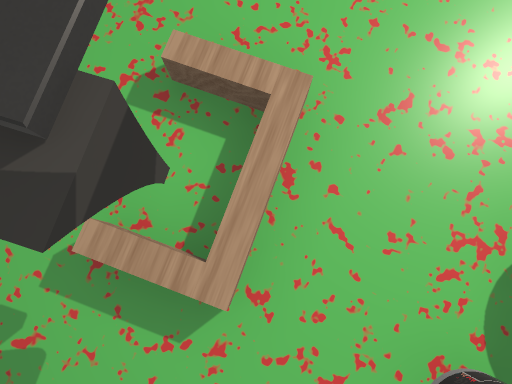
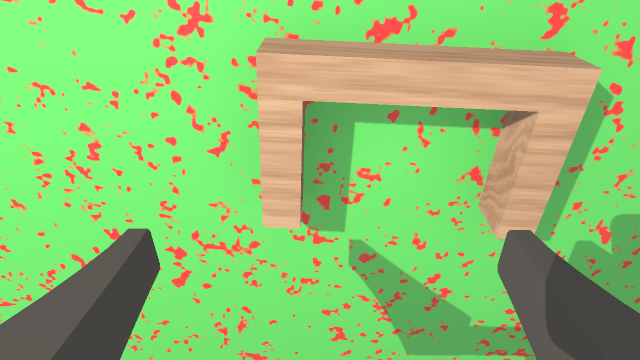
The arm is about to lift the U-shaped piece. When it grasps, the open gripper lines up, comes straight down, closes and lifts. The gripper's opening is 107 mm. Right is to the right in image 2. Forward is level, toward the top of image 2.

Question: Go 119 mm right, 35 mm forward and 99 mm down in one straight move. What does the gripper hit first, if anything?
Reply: The U-shaped piece
